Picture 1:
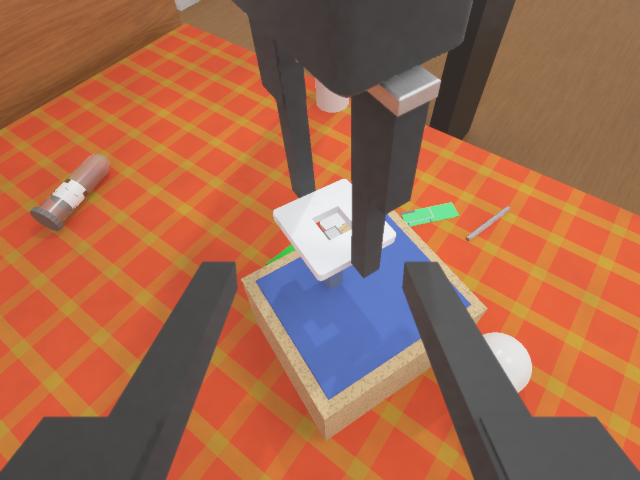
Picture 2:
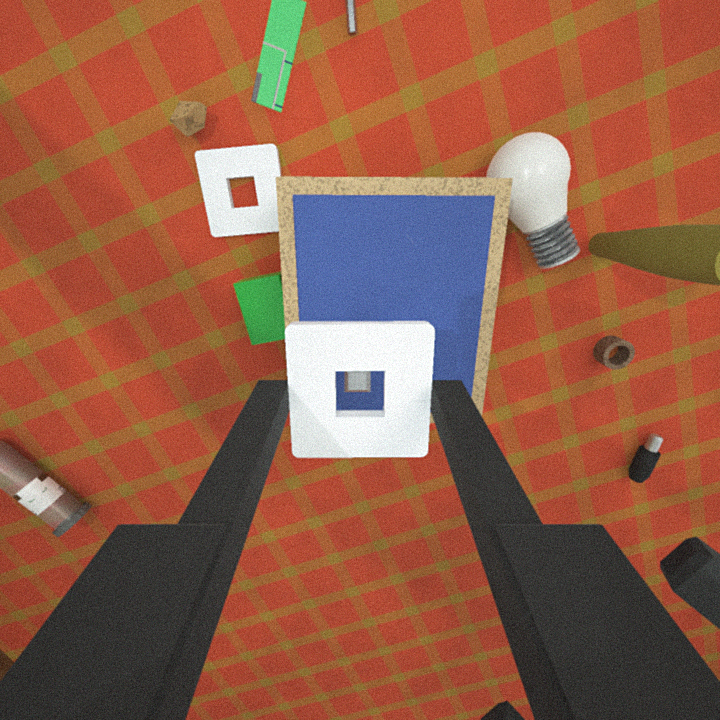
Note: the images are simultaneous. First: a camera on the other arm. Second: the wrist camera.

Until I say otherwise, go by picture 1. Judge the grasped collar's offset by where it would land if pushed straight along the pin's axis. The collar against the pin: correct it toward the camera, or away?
away
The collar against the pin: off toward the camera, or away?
toward the camera
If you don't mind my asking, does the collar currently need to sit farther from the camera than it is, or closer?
farther
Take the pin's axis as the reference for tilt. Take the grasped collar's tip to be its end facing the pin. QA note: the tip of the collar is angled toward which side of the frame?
Left
